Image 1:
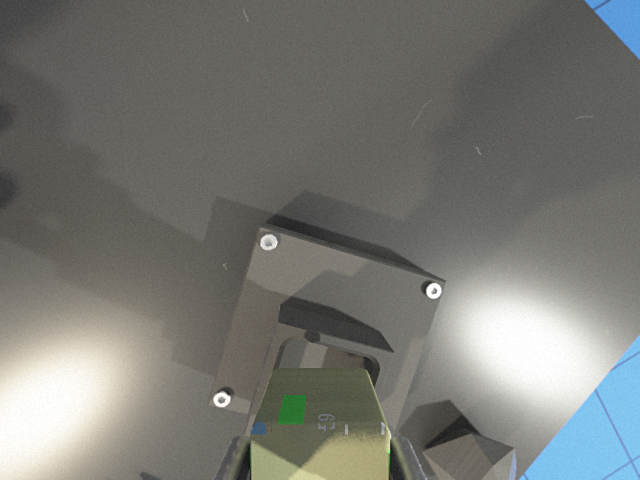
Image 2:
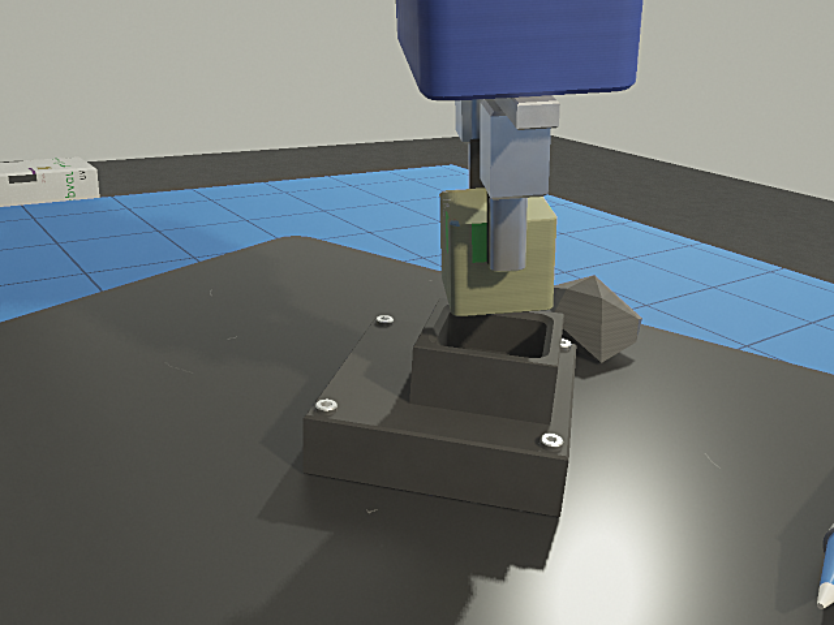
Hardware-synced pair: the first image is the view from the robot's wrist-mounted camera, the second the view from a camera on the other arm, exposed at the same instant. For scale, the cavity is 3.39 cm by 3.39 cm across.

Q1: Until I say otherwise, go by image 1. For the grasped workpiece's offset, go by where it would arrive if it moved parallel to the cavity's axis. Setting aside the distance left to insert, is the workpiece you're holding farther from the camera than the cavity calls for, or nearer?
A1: Nearer

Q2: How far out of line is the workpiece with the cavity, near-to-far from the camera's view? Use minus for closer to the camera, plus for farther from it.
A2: -1 mm

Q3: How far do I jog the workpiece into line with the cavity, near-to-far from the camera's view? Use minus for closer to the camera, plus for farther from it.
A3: +1 mm

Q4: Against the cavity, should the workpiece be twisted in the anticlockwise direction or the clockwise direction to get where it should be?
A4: clockwise

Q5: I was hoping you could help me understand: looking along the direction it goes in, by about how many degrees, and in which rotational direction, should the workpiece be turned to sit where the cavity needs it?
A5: 17° clockwise

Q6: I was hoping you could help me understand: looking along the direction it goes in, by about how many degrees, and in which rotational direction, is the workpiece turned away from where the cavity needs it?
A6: 17° counterclockwise

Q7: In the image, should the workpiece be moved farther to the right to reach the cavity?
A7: Yes

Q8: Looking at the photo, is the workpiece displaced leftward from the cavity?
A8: Yes

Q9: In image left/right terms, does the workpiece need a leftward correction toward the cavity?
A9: No

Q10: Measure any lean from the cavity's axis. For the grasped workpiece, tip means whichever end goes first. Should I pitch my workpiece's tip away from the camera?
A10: No.

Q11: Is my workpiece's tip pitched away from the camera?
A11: Yes.

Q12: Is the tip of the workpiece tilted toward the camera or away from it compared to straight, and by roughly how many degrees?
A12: Away from the camera, 6°

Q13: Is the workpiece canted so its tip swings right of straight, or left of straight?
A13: Right

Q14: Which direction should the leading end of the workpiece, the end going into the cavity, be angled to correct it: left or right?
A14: left
